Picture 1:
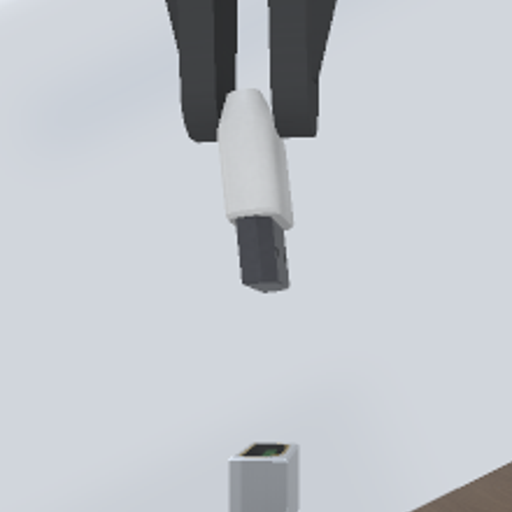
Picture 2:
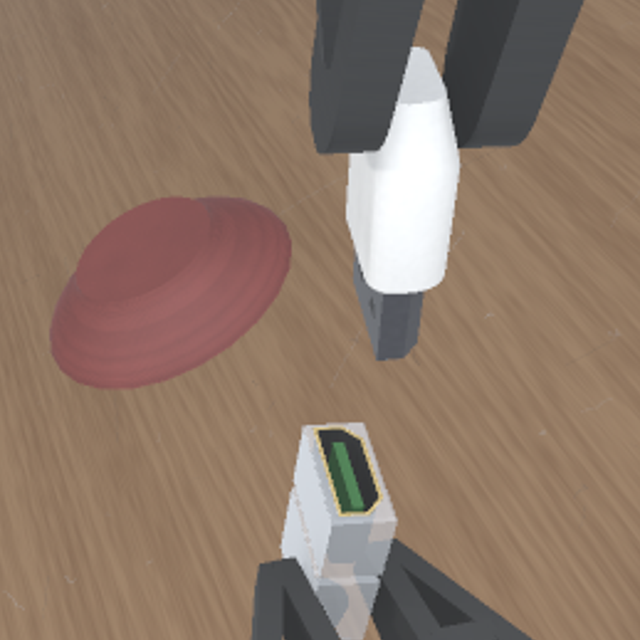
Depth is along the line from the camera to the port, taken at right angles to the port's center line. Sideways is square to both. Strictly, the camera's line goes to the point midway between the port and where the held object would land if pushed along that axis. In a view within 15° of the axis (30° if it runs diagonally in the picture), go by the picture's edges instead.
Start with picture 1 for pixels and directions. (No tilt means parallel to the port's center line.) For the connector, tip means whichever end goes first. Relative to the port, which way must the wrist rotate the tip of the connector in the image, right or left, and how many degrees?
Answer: Left, 6 degrees
